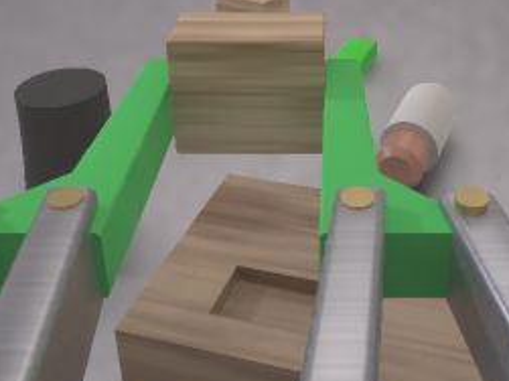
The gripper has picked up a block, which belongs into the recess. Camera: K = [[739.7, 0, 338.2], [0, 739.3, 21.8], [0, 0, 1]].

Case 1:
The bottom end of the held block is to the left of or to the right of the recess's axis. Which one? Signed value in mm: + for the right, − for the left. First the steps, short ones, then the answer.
Leading end at (254, 134), recess at (284, 300)
Gap along the axis ≈ 43.3 mm
Pushed straight in, it lands at (264, 304)
Its miss has a component of 20.5 px to the left
Scale that way ≈ 4.54 px/mm
Offset = 20.5 / 4.54 = 4.5 mm
=> -4.5

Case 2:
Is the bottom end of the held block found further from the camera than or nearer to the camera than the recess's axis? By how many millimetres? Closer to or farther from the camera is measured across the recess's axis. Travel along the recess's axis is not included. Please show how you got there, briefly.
Leading end at (254, 134), recess at (284, 300)
Gap along the axis ≈ 43.3 mm
Pushed straight in, it lands at (264, 304)
Its miss has a component of 2.1 px nearer to the camera
Scale that way ≈ 3.27 px/mm
Offset = 2.1 / 3.27 = 0.6 mm
=> nearer, 0.6 mm

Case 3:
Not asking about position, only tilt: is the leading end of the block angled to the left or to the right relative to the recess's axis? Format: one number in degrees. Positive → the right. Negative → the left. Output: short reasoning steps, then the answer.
Leading end at (254, 134)
20 mm back along its center line: (250, 42)
If it were straight, that would be at (249, 42)
The difference has a component of 0.5 px to the right
At about 5.34 px/mm, that's 0.5 / 5.34 = 0.1 mm
Its top leans asin(0.1 / 20) = 0° that way
=> 0

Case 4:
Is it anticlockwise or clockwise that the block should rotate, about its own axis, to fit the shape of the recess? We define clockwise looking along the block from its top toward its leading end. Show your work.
Across its leading end, its midline runs from (183, 134) to (325, 134)
Matched to the recess, that would run from (190, 125) to (322, 144)
So it's rolled about 16° anticlockwise
=> clockwise

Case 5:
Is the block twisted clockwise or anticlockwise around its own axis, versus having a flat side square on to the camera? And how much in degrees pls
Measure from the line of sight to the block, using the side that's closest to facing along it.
clockwise, 7°

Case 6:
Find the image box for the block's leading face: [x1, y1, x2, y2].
[176, 116, 326, 154]

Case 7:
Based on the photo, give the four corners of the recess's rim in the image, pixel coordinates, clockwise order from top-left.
(237, 265), (357, 288), (338, 341), (208, 313)

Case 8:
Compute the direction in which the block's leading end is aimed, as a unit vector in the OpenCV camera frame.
[0.00, 0.93, 0.38]

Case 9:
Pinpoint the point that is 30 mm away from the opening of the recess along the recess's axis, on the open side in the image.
(279, 187)
